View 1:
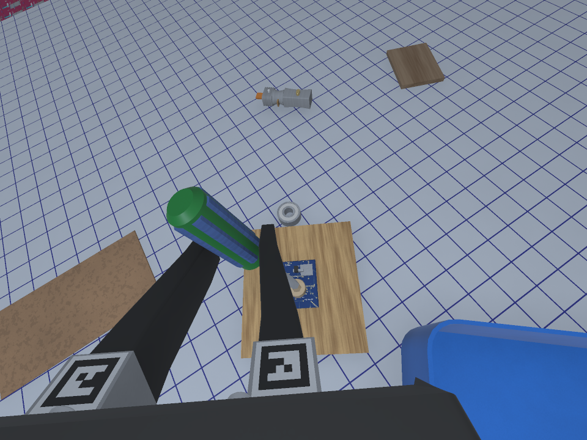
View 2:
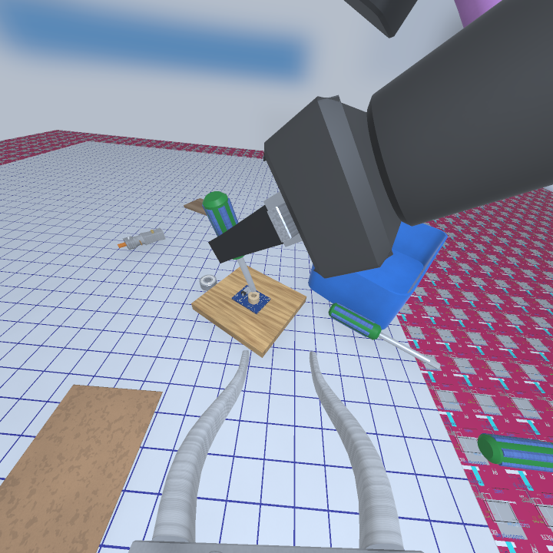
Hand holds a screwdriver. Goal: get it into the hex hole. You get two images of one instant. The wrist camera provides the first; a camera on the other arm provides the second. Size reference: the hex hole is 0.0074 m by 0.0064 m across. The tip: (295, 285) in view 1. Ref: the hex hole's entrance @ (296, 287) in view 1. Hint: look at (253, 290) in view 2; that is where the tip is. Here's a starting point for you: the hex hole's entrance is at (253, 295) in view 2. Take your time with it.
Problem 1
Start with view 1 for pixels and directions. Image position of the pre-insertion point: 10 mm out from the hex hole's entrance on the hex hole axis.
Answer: (295, 284)

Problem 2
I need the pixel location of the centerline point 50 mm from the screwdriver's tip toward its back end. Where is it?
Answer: (265, 263)

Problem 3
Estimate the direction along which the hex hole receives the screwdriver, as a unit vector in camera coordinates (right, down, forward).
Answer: [0.12, 0.42, 0.90]

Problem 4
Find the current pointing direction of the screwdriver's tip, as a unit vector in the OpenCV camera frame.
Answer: [0.38, 0.46, 0.80]

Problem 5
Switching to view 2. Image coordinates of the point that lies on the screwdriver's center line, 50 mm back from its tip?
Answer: (242, 263)

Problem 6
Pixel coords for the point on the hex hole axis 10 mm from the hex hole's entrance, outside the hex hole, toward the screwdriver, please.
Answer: (253, 289)

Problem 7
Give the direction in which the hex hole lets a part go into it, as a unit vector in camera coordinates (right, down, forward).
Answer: [-0.08, 0.73, 0.68]

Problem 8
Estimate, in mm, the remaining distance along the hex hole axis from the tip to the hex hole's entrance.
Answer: 8.7 mm

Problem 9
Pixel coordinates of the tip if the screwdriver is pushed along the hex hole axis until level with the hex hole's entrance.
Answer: (253, 295)

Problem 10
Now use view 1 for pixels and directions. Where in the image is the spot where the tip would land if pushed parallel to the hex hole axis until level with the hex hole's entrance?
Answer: (296, 287)

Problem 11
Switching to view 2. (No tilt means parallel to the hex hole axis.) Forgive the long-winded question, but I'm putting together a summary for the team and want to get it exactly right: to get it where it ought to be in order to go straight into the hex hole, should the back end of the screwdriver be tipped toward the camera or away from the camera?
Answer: Away

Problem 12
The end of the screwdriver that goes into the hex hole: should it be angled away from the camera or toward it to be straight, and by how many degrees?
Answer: Toward the camera, 8.9°

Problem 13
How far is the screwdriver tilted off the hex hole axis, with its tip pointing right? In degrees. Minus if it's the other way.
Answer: 13.7

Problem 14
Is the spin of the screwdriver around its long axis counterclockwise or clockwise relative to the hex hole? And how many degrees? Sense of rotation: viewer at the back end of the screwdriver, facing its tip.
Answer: Can't tell exactly from this view: somewhere between 15.0° clockwise and 13.0° counterclockwise. A closer look or another angle would help.
